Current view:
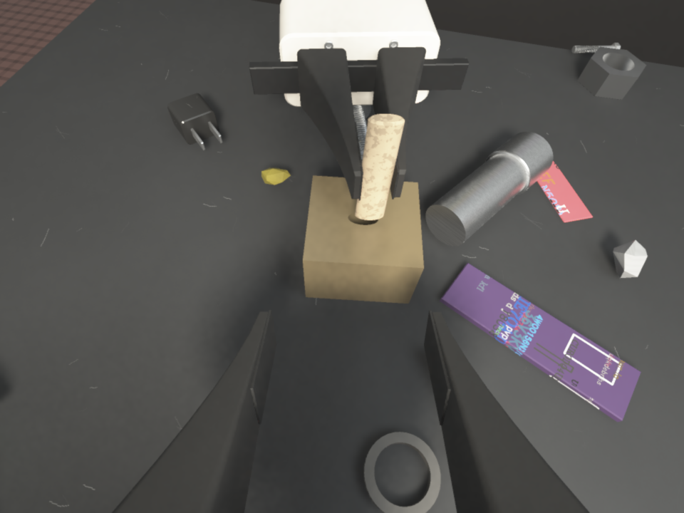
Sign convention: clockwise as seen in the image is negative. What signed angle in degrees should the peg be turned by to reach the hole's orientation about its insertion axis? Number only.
-7.3
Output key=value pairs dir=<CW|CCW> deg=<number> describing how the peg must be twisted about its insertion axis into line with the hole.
dir=CW deg=7.3
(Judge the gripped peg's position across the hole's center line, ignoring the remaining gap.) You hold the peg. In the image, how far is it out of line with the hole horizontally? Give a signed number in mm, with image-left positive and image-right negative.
-2.8 mm
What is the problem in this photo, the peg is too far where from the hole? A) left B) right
B
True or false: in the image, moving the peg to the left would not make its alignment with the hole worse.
True
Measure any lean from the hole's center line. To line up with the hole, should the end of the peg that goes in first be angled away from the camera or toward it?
away
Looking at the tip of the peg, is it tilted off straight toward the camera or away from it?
Toward
